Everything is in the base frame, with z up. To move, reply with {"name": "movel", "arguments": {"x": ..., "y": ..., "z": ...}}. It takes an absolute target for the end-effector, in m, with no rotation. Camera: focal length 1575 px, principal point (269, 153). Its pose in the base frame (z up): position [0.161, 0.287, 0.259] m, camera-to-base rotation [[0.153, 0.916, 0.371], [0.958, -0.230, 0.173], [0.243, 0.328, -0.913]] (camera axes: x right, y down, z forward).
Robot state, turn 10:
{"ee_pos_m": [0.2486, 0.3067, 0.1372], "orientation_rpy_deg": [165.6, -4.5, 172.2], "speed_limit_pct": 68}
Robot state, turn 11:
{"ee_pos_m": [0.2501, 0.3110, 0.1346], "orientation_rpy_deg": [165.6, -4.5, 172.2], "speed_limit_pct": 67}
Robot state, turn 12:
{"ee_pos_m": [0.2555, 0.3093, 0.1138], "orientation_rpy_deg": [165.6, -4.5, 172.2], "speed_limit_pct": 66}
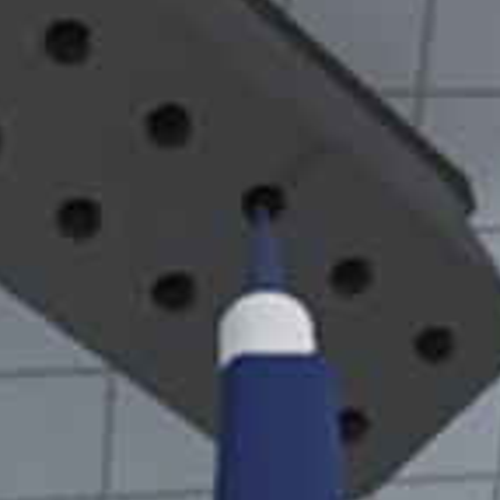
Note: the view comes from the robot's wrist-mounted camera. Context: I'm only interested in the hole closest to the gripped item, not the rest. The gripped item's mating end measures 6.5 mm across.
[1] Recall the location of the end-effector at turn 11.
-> [0.2501, 0.3110, 0.1346]
